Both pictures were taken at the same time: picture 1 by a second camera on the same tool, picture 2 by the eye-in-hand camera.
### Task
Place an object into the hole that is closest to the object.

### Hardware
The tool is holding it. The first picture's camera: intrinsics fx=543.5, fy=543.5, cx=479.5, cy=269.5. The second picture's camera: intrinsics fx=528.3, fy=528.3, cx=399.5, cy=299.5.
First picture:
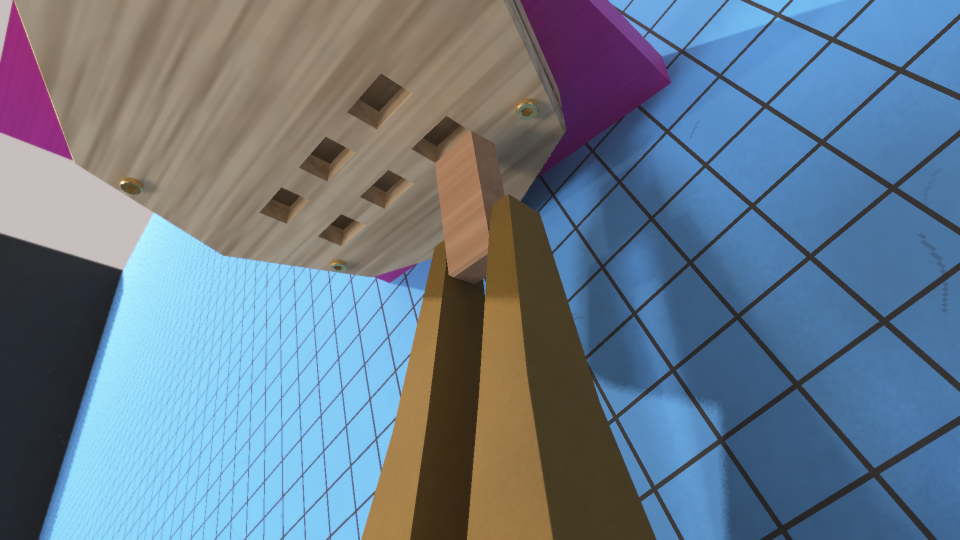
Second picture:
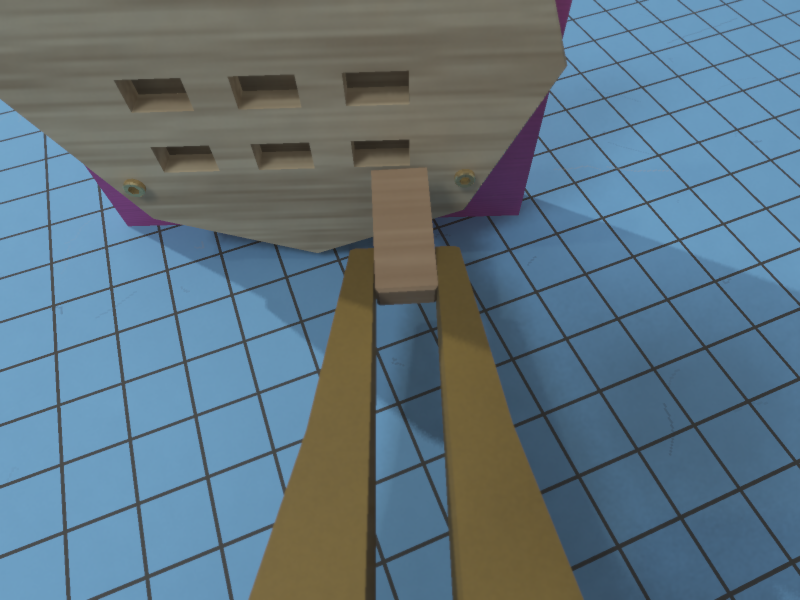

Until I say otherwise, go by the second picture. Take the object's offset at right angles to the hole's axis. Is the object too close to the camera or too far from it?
Too far

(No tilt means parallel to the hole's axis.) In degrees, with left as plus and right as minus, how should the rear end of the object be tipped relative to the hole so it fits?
+2°

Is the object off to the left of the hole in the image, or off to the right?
It's off to the right.

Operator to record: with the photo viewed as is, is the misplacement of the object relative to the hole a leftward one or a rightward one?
Rightward

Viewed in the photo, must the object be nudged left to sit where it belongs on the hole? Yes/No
Yes

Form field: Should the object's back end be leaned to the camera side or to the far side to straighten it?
The back end should be leaned 6° to the camera side.

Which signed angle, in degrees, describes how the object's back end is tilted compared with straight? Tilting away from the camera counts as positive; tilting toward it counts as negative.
+6°
